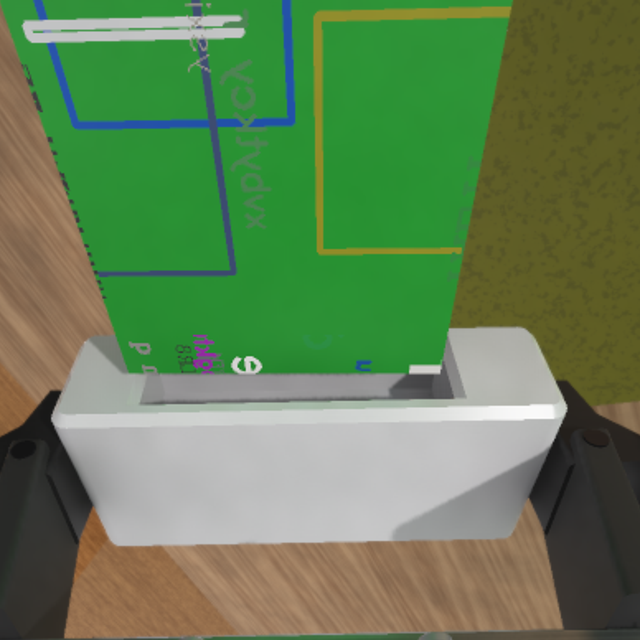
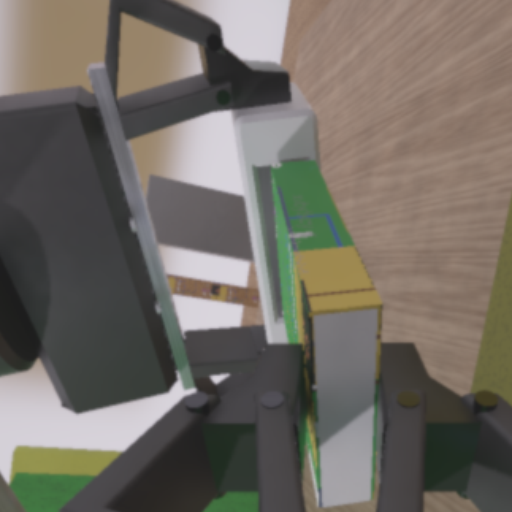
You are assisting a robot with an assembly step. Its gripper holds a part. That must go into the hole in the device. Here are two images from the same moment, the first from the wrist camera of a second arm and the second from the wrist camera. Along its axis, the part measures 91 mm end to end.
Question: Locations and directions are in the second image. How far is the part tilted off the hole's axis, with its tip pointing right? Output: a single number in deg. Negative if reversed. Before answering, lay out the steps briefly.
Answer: Tip at (297, 245)
50 mm back along its center line: (318, 320)
If it were straight, that would be at (321, 321)
The difference has a component of 2.6 px left
At about 3.5 px/mm, that's 2.6 / 3.5 = 0.7 mm
Its back end leans asin(0.7 / 50) = 1° that way, so its tip points right
=> 1
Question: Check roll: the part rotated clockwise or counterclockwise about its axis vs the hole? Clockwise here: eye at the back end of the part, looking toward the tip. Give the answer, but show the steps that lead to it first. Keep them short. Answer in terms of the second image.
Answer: Across its tip, its midline runs from (277, 247) to (318, 243)
Matched to the hole, that would run from (277, 248) to (317, 242)
So it's rolled about 2° clockwise
=> Clockwise
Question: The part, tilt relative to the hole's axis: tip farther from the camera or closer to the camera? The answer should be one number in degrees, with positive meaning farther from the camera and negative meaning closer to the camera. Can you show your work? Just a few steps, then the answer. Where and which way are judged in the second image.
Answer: Tip at (297, 245)
50 mm back along its center line: (318, 320)
If it were straight, that would be at (321, 321)
The difference has a component of 2.0 px closer to the camera
At about 2.88 px/mm, that's 2.0 / 2.88 = 0.7 mm
Its back end leans asin(0.7 / 50) = 1° that way, so its tip points farther from the camera
=> 1
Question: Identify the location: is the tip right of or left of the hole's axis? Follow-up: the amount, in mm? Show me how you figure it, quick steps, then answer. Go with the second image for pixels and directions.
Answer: Tip at (297, 245), hole at (290, 248)
Gap along the axis ≈ 2.9 mm
Pushed straight in, it lands at (296, 241)
Its miss has a component of 7.8 px right
Scale that way ≈ 2.75 px/mm
Offset = 7.8 / 2.75 = 2.8 mm
=> Right, 2.8 mm
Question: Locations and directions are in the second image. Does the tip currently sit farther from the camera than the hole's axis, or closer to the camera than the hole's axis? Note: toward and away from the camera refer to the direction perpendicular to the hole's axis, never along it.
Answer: Closer
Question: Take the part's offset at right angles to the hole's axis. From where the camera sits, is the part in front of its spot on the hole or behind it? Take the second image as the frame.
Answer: in front
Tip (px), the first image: (284, 348)
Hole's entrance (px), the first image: (296, 367)
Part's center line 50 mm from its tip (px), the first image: (264, 70)
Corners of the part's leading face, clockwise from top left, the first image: (146, 326), (430, 325), (439, 374), (128, 374)
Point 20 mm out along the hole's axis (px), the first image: (293, 282)
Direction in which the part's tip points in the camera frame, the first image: [0.03, 0.70, 0.72]
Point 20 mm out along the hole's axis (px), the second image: (298, 274)
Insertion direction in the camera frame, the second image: [-0.17, -0.59, 0.79]
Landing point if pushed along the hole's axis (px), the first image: (285, 359)
